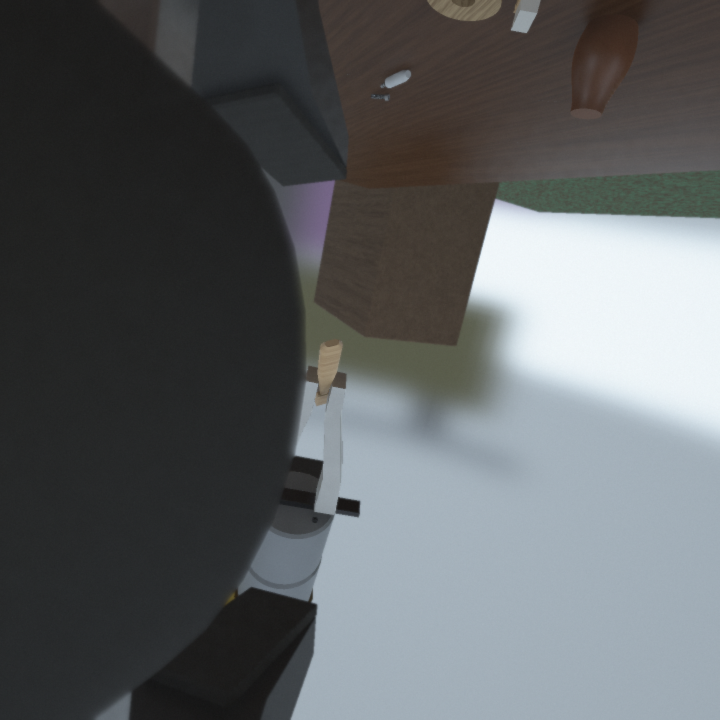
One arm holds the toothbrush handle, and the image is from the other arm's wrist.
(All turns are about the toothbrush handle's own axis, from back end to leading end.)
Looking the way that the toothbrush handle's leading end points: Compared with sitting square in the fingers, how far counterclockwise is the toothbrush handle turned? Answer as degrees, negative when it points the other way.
-27
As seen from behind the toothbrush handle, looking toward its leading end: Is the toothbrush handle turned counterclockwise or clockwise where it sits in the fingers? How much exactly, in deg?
27° clockwise
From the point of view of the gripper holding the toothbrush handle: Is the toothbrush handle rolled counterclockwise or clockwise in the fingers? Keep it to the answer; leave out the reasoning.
Clockwise
